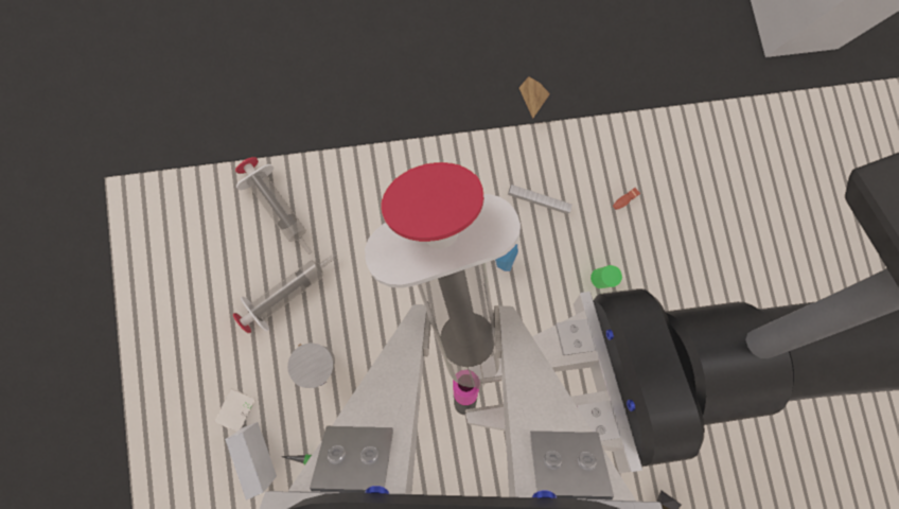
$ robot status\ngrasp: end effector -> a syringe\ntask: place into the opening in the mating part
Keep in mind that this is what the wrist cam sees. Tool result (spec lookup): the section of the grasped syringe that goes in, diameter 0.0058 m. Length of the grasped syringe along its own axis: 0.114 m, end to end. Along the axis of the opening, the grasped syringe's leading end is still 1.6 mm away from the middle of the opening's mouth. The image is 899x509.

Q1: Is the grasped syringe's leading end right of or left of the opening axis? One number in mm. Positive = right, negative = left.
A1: 5.4

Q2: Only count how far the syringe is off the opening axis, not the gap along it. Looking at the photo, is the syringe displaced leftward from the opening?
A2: No

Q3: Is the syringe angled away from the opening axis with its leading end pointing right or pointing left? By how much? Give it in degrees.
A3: right, 7.4 degrees

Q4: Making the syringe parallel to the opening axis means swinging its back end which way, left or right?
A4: right

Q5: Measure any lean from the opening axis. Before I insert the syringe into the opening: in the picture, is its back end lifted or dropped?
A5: Lifted

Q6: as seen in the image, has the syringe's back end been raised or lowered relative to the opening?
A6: it's been raised.

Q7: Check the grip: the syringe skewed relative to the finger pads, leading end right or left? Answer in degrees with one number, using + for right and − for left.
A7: 7.7
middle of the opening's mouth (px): [466, 383]
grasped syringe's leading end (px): [478, 383]
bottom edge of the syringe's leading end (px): [479, 389]
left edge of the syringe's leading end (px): [473, 384]
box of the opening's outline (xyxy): [457, 374, 475, 392]
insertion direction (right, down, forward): [0.02, 0.44, 0.90]
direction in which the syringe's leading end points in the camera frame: [0.15, 0.61, 0.78]
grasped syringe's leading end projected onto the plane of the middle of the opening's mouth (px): [478, 384]
